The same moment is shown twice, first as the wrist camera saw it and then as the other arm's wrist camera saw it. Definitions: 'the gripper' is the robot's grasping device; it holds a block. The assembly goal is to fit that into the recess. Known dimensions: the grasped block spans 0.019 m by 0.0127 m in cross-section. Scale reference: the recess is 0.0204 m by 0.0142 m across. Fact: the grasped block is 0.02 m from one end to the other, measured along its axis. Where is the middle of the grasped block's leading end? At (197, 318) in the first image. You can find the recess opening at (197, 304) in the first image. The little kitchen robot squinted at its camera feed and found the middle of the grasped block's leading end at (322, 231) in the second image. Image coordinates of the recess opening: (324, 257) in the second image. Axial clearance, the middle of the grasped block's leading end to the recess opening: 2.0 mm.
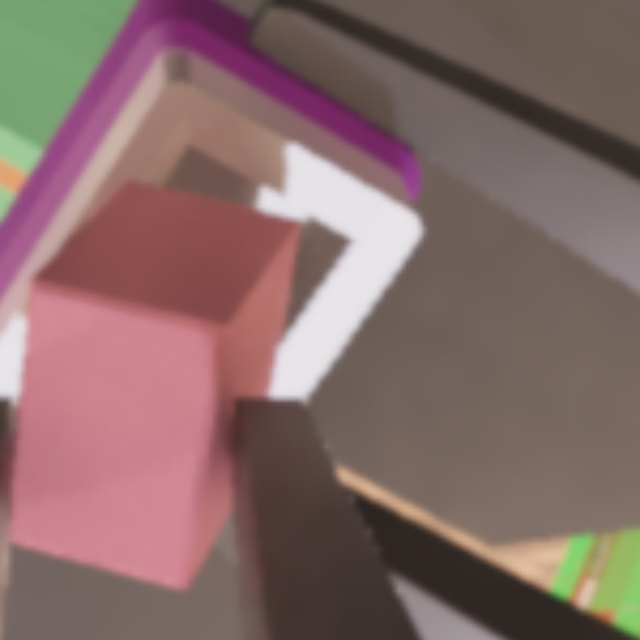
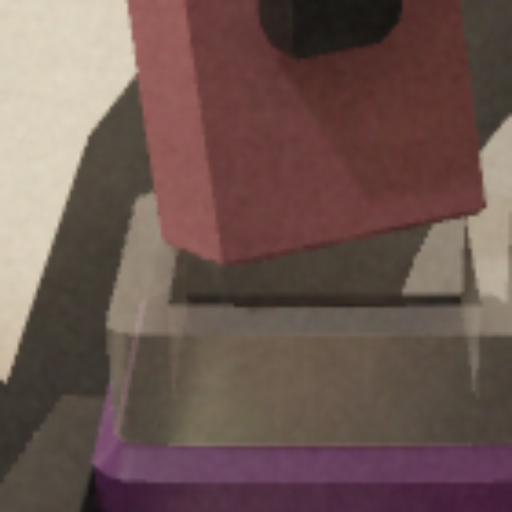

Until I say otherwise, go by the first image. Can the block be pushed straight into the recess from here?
Not yet. Tilt the block's back end 17° to the right and 3° away from the viewer, pivoting on its leading end. Roll it 24° clockwise, as seen from its back end. Then guide it straight in.
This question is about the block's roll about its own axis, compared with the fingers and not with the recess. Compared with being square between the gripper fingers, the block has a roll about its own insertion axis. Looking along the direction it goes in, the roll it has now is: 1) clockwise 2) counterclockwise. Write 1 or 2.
1
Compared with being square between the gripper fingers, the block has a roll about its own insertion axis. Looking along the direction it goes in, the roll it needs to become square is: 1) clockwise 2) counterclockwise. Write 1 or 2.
2
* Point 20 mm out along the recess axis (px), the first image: (206, 434)
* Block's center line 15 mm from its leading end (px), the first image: (133, 405)
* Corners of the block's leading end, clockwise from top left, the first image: (134, 184), (294, 221), (256, 446), (105, 408)
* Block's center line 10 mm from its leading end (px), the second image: (301, 86)
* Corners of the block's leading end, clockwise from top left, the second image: (172, 246), (402, 199), (477, 214), (228, 268)
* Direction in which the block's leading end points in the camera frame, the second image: [0.14, 0.98, 0.11]
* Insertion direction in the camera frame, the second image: [0.00, 0.93, 0.37]
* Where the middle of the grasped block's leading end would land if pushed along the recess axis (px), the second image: (322, 257)
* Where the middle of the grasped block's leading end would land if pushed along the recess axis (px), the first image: (196, 306)
